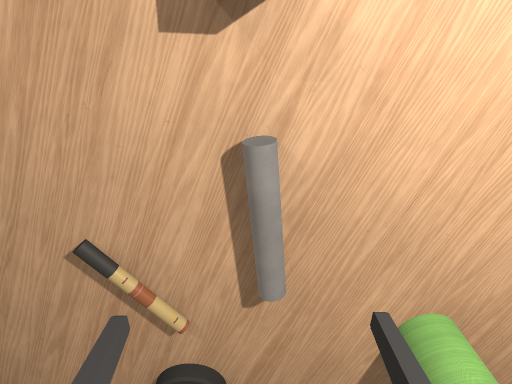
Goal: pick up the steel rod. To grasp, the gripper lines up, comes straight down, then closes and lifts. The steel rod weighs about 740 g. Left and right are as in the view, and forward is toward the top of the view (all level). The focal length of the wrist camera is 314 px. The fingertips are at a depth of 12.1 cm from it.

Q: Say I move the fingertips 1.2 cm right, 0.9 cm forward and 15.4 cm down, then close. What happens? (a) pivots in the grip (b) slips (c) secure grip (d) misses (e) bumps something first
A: a

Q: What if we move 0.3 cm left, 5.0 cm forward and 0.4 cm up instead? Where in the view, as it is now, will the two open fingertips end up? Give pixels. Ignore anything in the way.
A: (85, 213) and (393, 210)

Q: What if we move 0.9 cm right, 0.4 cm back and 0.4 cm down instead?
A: (156, 321) and (387, 317)

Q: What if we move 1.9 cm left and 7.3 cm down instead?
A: (138, 222) and (297, 221)

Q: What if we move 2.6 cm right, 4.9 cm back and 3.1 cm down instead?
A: (211, 340) and (383, 337)

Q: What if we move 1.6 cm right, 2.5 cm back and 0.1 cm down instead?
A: (177, 362) and (398, 358)

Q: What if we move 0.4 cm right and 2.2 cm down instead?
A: (154, 281) and (362, 278)

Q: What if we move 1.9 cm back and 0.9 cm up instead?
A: (129, 376) and (371, 372)

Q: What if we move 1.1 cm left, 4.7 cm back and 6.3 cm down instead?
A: (159, 295) and (307, 293)
